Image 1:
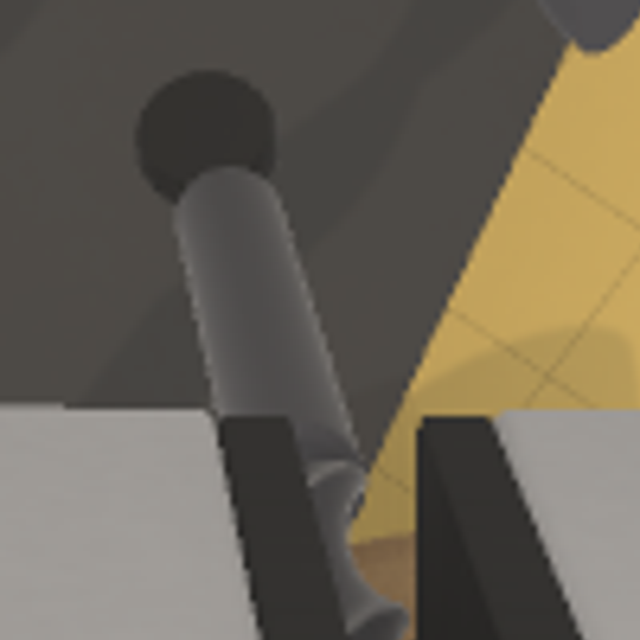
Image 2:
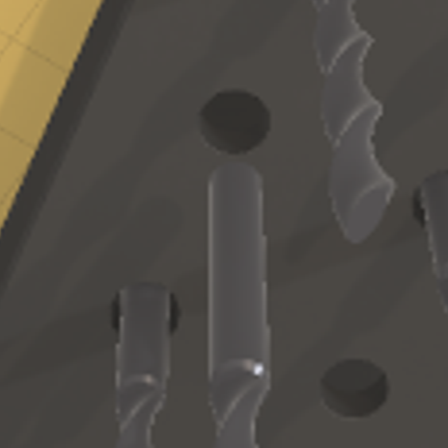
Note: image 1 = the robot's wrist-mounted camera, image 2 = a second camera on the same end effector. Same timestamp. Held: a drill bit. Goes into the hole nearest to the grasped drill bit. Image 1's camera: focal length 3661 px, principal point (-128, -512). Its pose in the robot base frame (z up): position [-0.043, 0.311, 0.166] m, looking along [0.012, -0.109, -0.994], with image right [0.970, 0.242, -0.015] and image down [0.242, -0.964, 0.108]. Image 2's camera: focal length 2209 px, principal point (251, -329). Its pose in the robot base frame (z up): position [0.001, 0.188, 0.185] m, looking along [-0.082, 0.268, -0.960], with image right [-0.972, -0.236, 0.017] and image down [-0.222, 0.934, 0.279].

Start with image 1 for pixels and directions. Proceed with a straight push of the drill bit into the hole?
Yes. It's lined up and straight, so push it straight in.
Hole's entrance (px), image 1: (208, 142)
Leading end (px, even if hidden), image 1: (228, 215)
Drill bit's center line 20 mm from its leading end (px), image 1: (278, 402)
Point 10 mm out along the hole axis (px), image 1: (228, 216)
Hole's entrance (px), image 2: (234, 123)
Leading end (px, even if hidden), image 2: (235, 182)
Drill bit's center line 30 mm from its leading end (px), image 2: (239, 410)
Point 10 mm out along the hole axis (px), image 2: (235, 183)
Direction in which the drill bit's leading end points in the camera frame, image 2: [-0.02, -0.28, 0.96]
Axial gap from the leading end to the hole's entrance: 10 mm
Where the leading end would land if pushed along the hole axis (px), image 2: (234, 122)
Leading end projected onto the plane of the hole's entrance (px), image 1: (208, 142)
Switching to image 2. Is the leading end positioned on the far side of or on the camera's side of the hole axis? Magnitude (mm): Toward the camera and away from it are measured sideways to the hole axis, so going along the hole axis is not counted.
0 mm
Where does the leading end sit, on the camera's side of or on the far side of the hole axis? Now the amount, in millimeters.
0 mm
